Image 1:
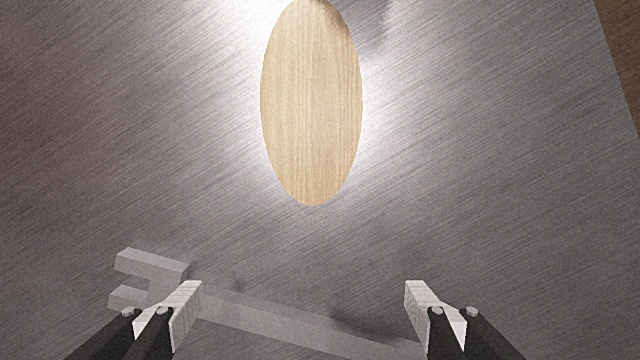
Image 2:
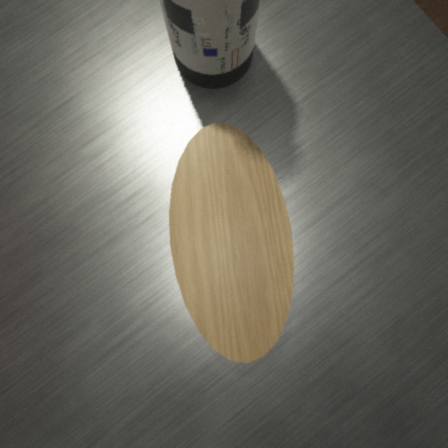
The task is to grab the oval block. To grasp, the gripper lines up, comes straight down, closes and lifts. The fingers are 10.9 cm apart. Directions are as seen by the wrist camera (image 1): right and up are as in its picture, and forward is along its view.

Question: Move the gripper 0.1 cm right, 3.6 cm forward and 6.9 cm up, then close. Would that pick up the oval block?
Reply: Yes

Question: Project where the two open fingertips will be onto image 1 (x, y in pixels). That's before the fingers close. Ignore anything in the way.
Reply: [227, 169] and [388, 168]

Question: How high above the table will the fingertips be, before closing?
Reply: 1.2 cm

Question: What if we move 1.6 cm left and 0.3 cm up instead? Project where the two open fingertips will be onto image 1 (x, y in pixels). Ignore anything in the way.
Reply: [174, 287] and [375, 287]

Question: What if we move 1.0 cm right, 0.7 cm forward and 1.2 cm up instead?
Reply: [225, 267] and [417, 267]
